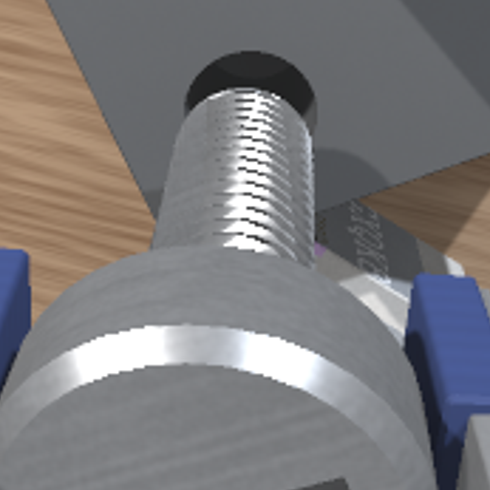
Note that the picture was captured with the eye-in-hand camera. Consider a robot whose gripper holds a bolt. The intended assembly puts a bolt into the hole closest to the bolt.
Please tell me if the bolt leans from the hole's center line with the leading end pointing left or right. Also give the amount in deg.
1 degree right
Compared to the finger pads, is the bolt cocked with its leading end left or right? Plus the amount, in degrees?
2 degrees right
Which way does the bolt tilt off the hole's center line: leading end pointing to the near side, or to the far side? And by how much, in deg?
0 degrees
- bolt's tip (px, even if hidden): (244, 149)
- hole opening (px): (250, 114)
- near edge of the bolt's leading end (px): (247, 90)
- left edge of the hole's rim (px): (183, 111)
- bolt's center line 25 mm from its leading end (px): (235, 230)
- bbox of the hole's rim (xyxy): [183, 50, 317, 175]
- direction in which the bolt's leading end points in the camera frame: [0.11, -0.42, 0.90]
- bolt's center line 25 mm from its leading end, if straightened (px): (240, 230)
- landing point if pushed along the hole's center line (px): (246, 117)
